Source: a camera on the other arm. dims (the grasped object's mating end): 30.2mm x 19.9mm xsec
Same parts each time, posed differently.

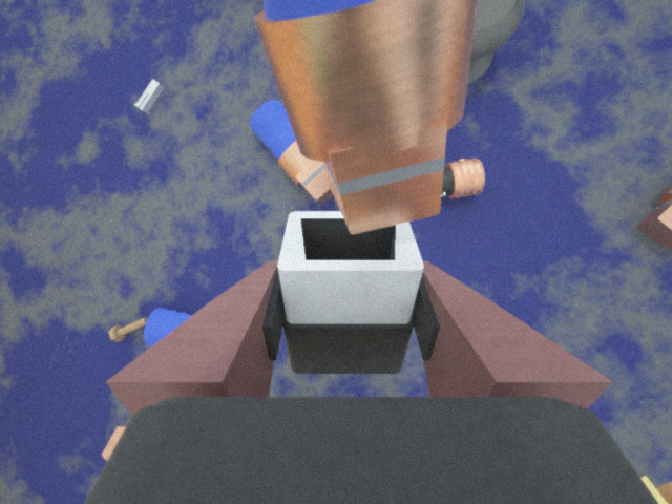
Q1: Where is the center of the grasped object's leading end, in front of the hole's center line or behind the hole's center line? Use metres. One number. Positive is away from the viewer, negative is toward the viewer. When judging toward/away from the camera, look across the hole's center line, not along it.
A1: 0.0017

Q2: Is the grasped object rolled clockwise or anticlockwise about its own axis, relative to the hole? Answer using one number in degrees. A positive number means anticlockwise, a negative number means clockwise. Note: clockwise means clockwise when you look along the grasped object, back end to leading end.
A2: 6

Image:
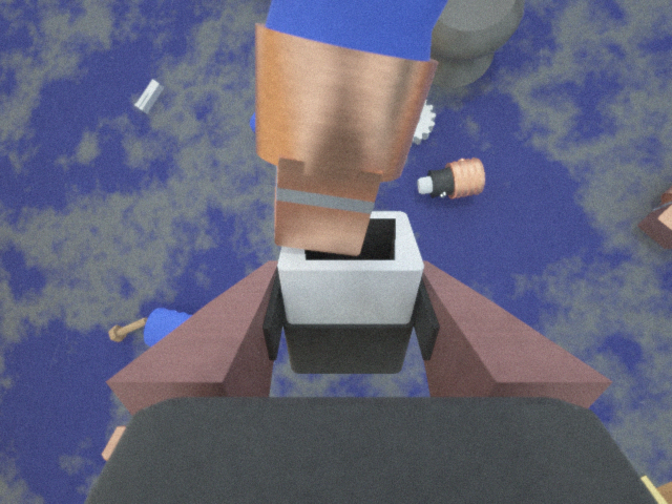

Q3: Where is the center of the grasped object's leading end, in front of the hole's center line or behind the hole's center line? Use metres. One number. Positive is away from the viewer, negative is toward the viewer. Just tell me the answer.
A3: -0.0002

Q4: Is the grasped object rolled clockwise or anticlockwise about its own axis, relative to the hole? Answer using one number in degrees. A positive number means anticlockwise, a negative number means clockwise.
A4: 0

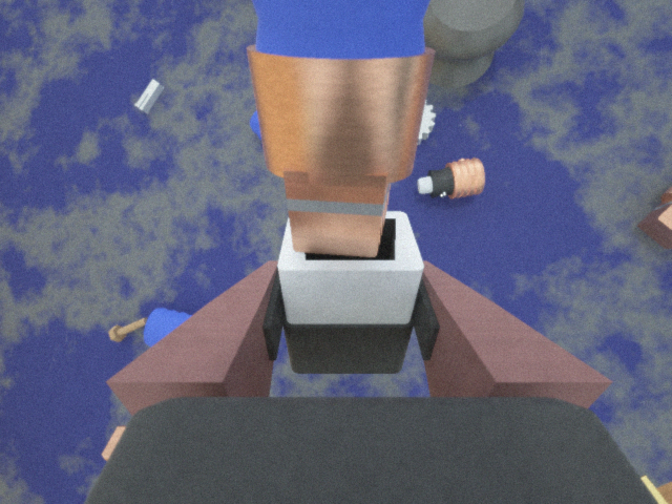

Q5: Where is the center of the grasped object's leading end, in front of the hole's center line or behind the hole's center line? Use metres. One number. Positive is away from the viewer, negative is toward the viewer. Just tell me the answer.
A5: 0.0001

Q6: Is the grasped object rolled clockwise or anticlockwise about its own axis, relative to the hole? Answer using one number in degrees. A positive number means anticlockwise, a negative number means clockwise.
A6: -6

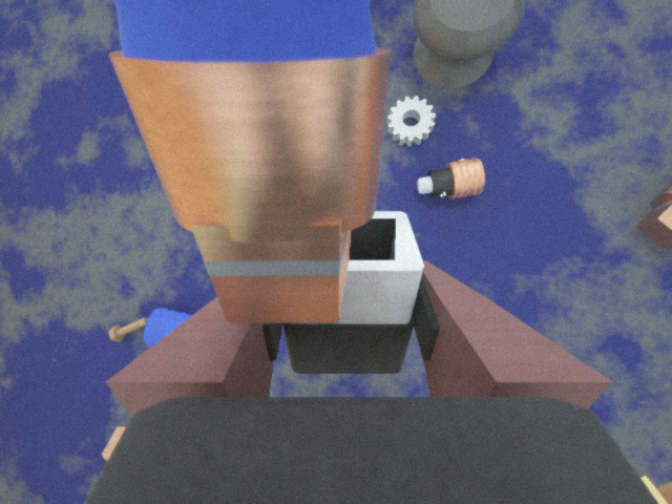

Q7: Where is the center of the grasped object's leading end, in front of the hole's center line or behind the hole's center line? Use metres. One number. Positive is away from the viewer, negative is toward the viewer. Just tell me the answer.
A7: -0.0244

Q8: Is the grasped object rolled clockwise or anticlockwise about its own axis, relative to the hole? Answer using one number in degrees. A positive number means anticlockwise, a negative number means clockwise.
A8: 1

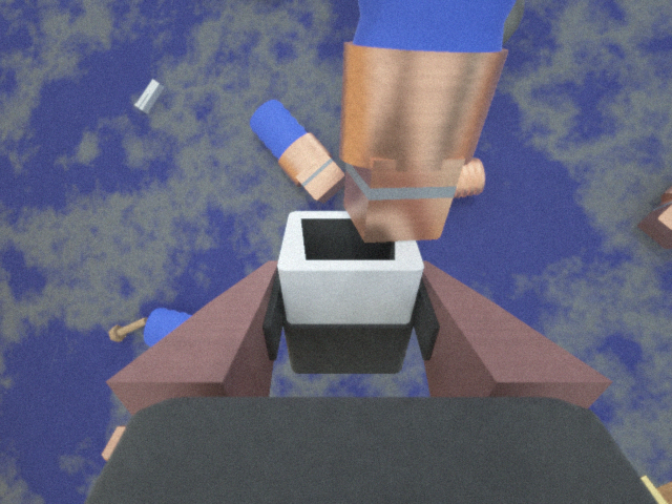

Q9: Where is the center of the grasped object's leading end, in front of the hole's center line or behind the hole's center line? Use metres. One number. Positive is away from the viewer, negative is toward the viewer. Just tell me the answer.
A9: 0.0086

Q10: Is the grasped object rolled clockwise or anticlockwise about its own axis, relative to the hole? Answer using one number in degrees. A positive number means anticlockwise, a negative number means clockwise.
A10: 7

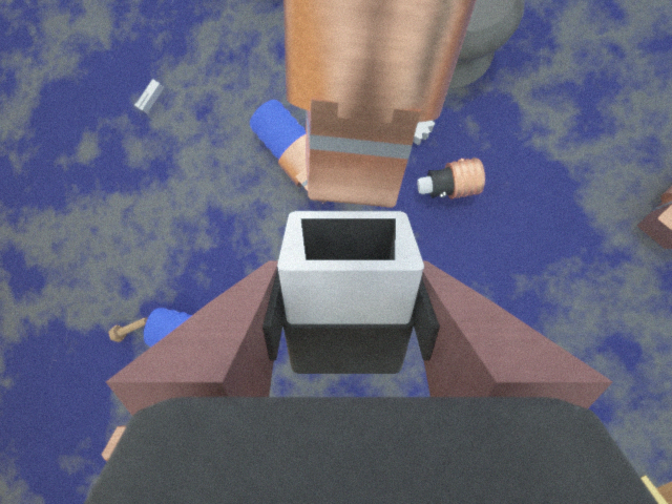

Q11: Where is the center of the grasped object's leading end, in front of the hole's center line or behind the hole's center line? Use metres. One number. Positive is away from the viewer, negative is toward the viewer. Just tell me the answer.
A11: 0.0066

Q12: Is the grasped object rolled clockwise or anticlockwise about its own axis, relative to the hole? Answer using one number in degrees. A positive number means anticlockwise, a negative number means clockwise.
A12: -2

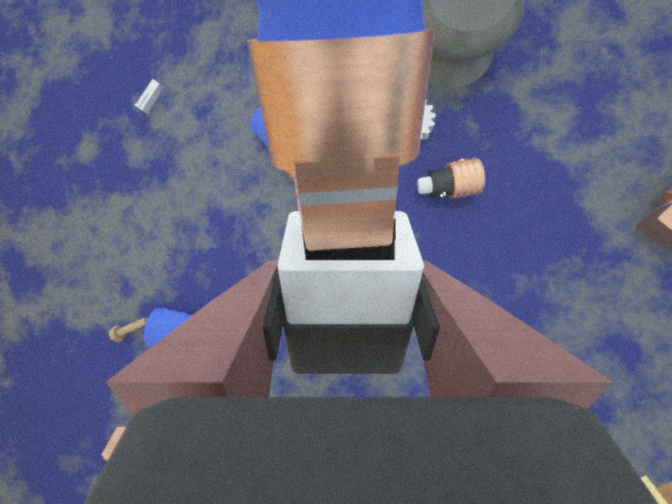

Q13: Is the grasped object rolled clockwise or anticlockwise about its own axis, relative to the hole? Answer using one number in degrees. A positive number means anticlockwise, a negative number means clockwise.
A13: 3

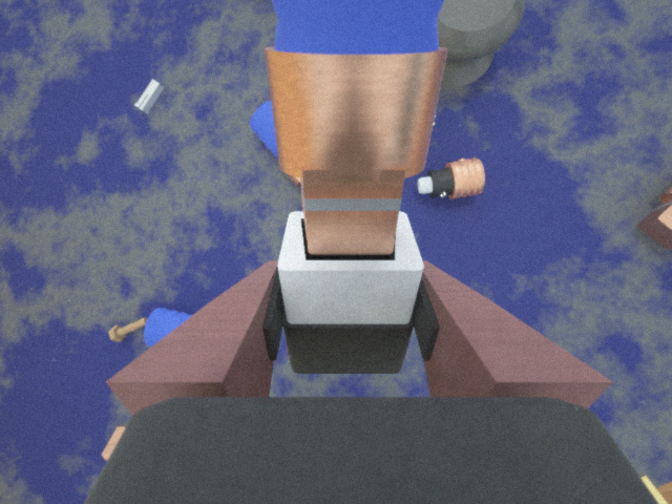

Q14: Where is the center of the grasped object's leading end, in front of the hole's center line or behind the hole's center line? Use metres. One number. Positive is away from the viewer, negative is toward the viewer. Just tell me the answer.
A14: 0.0000

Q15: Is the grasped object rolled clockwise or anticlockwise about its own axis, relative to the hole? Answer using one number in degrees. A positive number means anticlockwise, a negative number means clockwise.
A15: 0
